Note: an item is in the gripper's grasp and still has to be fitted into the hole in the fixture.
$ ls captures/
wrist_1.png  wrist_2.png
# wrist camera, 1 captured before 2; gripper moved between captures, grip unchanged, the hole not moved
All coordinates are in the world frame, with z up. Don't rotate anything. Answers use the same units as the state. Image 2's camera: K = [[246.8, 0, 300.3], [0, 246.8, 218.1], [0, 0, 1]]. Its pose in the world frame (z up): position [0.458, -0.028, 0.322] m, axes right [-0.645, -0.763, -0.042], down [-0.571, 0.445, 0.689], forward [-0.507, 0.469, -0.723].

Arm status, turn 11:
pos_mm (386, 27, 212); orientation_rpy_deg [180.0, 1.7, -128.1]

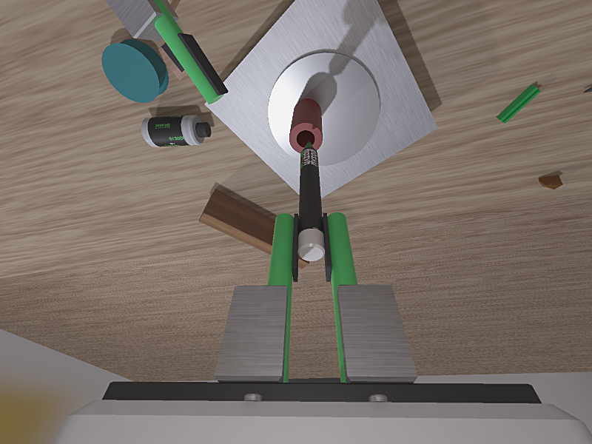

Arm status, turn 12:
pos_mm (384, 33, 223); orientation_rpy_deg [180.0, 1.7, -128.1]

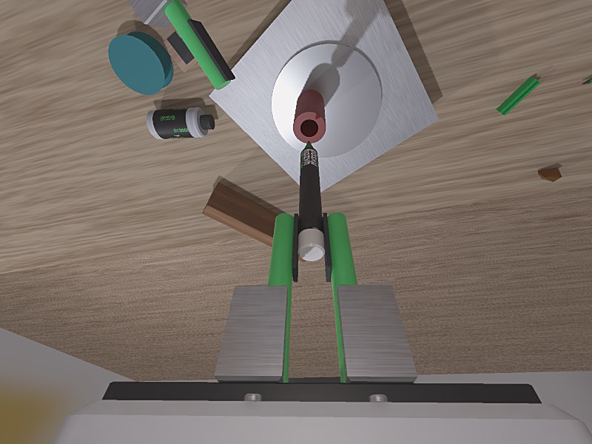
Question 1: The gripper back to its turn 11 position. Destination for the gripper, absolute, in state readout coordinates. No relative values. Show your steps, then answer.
Now at (384, 33, 223)
Move by (2, -6, -11)
x: 384 + 2 = 386
y: 33 - 6 = 27
z: 223 - 11 = 212
Answer: (386, 27, 212)
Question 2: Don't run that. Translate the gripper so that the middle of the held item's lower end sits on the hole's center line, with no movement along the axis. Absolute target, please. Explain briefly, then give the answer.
Now at (384, 33, 223)
Move by (1, 0, 0)
x: 384 + 1 = 385
y: 33 + 0 = 33
z: 223 + 0 = 223
Answer: (385, 33, 223)
